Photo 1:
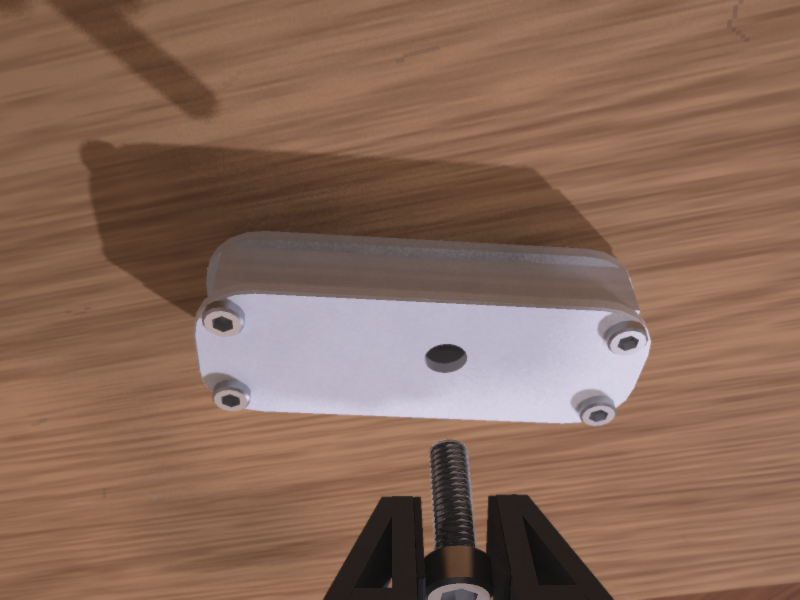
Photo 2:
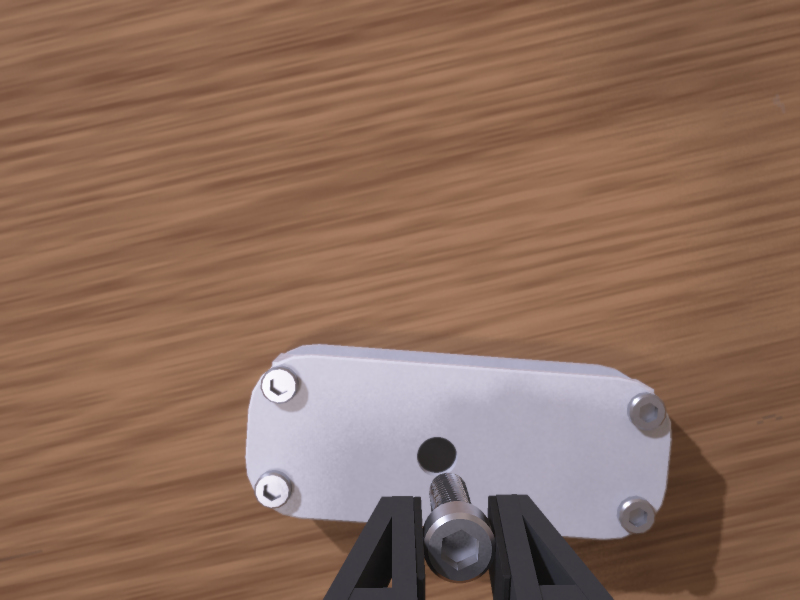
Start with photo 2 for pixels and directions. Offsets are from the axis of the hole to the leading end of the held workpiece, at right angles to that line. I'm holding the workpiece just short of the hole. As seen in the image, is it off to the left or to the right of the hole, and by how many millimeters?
To the right, 1 mm
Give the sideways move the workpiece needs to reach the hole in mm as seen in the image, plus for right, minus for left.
-1 mm
